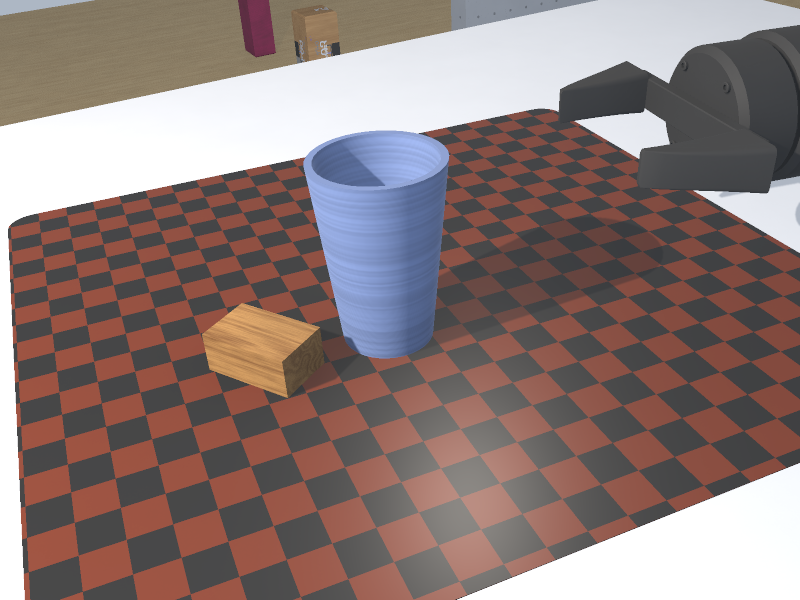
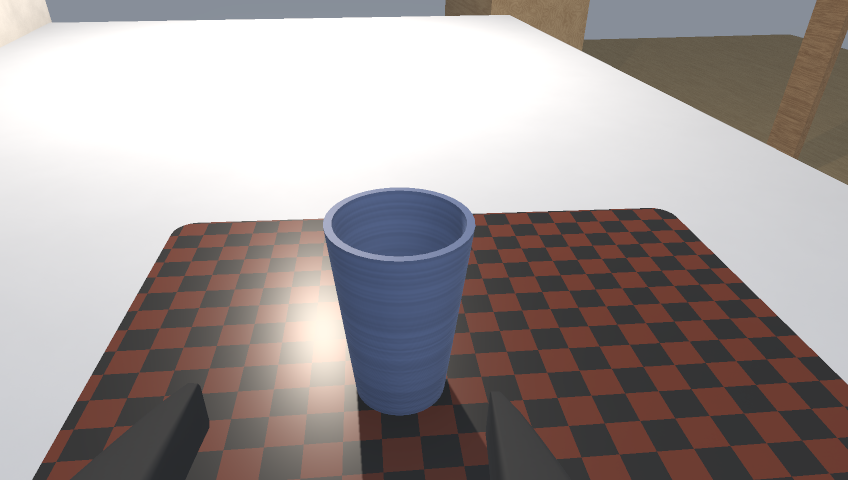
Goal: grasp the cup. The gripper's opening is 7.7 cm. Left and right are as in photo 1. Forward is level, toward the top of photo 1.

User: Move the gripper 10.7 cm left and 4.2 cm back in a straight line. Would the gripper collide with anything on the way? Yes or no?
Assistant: Yes
